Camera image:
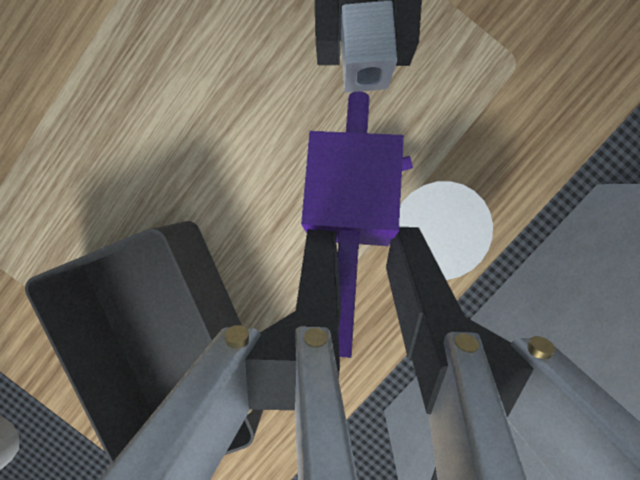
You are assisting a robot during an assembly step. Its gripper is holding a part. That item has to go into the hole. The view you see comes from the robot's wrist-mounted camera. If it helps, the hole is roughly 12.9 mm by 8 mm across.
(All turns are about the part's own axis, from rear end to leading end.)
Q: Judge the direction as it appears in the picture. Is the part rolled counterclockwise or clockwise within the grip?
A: counterclockwise
